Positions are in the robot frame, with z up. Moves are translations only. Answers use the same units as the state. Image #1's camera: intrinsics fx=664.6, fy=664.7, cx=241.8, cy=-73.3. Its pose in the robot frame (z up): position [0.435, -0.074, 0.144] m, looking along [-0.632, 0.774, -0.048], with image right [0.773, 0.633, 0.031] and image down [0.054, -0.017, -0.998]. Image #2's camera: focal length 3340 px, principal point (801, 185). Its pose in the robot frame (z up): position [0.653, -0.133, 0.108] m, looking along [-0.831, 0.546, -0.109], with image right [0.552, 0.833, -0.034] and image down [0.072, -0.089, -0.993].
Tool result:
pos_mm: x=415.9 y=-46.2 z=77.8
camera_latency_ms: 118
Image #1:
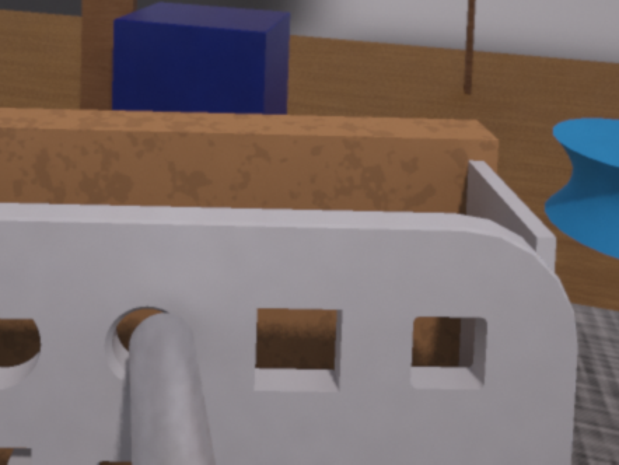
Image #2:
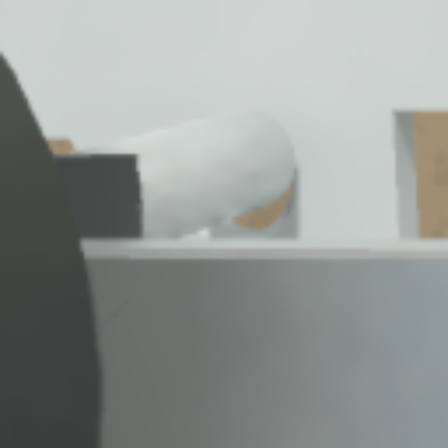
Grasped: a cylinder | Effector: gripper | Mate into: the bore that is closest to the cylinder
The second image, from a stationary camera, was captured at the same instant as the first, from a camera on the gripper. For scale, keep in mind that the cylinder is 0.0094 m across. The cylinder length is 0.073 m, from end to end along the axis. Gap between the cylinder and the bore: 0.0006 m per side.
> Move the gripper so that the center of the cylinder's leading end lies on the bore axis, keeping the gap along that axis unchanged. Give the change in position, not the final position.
x=-1.9 y=-1.6 z=-2.2

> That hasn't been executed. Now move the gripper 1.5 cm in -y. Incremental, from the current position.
x=0.0 y=-15.0 z=0.0

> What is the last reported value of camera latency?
118 ms
